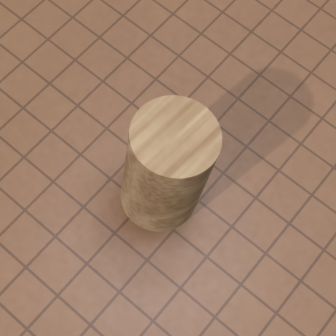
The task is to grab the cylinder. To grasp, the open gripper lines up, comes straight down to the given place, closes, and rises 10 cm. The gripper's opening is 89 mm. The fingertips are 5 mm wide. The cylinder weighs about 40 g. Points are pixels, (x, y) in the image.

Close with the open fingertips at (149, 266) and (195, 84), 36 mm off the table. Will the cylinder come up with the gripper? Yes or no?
Yes
